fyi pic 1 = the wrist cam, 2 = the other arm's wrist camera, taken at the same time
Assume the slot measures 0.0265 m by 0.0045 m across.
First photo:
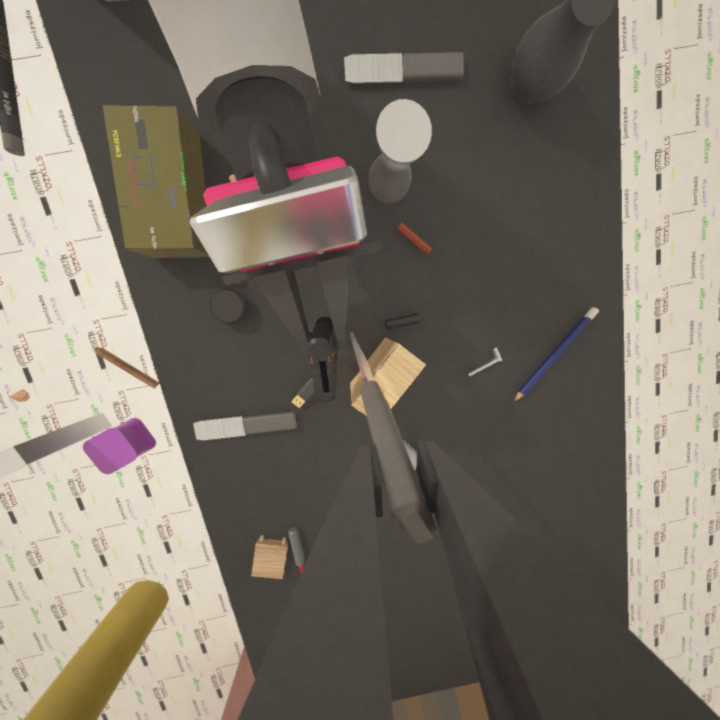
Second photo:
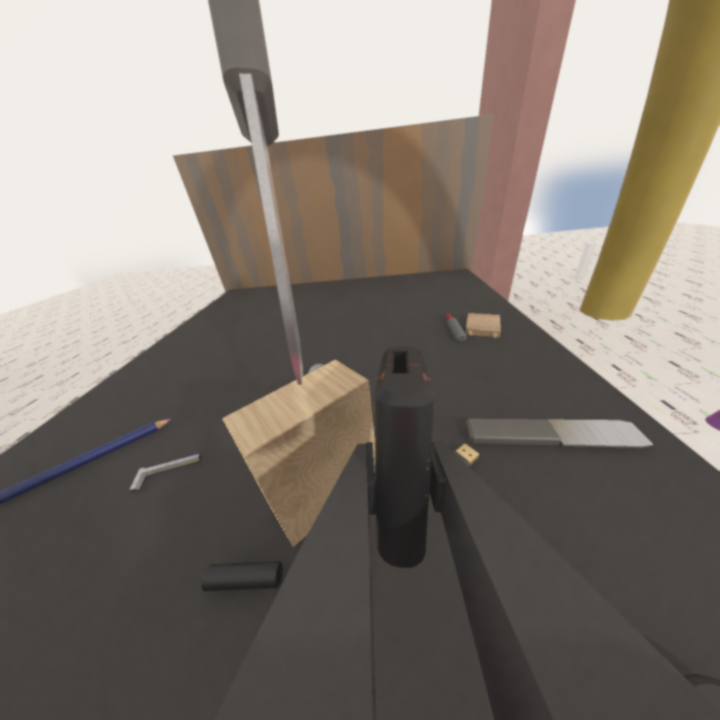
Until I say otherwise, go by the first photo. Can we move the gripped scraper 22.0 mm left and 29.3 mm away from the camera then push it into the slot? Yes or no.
No. Tilt the gripped scraper's rear end 6.3 deg left and 3.7 deg toward the camera, pivoting on its tip. Roll it 21.1 deg clockwise, as seen from its rear end. Then make that move, and slide it straight in.
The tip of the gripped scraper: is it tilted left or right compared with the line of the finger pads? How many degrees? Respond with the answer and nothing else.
6.8 deg left
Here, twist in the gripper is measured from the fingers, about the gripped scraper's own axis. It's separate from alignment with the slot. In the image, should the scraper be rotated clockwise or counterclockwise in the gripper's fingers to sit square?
clockwise
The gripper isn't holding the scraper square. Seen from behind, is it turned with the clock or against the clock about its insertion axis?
It's turned against the clock.
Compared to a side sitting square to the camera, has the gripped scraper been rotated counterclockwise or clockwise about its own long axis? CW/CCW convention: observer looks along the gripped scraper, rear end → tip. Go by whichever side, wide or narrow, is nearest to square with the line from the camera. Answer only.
counterclockwise
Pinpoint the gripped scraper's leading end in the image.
[357, 344]
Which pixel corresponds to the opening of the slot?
[324, 378]
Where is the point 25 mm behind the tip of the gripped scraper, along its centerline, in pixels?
[363, 362]
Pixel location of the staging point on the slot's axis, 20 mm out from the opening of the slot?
[322, 392]
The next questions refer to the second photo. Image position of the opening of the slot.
[399, 359]
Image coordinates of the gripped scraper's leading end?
[300, 374]
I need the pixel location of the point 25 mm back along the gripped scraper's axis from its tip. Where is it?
[283, 277]
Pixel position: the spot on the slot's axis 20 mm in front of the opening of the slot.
[400, 300]
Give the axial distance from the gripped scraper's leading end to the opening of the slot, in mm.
3.4
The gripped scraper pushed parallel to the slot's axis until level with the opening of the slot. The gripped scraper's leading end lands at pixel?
[301, 386]
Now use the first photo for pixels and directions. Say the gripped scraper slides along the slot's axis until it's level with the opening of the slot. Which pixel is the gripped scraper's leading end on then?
[357, 342]
